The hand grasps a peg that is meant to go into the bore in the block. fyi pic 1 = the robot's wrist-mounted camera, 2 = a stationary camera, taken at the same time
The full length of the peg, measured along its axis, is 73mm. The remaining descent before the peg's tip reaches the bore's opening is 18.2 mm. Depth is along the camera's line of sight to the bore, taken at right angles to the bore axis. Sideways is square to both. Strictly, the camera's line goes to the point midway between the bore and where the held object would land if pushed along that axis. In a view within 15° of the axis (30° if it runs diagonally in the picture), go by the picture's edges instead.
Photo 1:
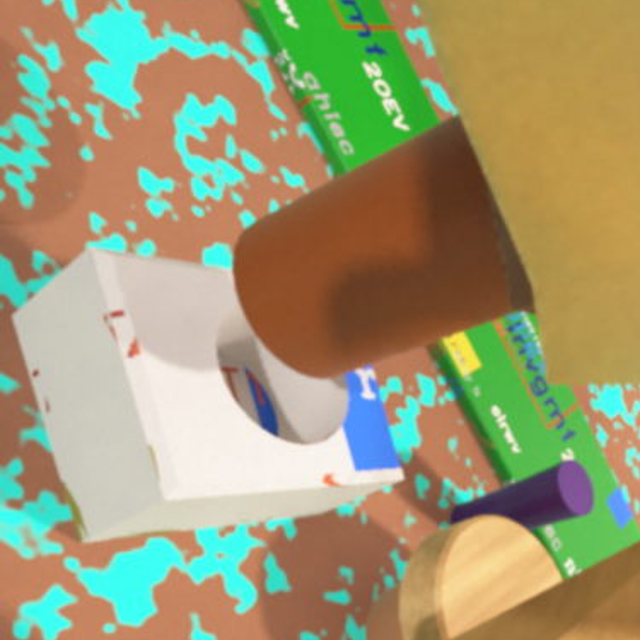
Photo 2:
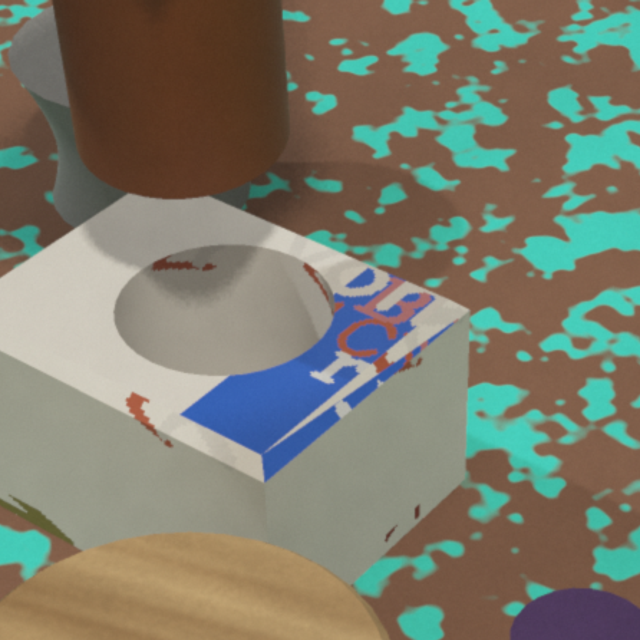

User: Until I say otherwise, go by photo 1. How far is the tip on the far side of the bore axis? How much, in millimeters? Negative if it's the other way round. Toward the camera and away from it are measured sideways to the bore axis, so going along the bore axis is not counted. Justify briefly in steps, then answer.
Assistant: Photo 1: tip at (303, 299), bore at (287, 373)
Photo 2: tip at (183, 131), bore at (224, 307)
Let g be the gap along the axis, d the offset away from photo 1's camera, and s the offset downward in photo 1
s ≈ -8.0 mm
In photo 1 it looks 8.2 mm out along the axis: 0.68 g + 0.73 d + 0.03 s = 8.2
In photo 2 it looks 20.2 mm out along the axis: 0.81 g - 0.16 d - 0.57 s = 20.2
Solving: g = 18.2 mm, d = -5.4 mm
Answer: -5.4
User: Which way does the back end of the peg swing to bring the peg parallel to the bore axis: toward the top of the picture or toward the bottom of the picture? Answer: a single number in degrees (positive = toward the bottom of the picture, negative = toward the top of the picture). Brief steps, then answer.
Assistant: Tip at (303, 299)
30 mm back along its center line: (454, 233)
If it were straight, that would be at (442, 211)
The difference has a component of 25.4 px toward the bottom of the picture
At about 8.26 px/mm, that's 25.4 / 8.26 = 3.1 mm
Its back end leans asin(3.1 / 30) = 6° that way, so its tip points toward the top of the picture
Answer: -6
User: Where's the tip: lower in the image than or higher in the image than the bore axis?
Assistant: Higher
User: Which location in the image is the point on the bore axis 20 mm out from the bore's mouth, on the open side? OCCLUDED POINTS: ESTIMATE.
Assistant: (362, 329)
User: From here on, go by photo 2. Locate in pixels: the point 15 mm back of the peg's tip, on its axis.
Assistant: (170, 18)
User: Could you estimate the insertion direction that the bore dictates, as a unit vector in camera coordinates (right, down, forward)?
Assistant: [-0.01, 0.74, 0.67]
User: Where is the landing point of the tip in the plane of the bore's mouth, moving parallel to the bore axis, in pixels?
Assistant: (194, 263)
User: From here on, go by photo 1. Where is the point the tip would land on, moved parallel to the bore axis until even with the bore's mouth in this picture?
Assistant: (234, 343)
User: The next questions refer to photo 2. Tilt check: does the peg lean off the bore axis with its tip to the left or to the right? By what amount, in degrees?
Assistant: Right, 2°
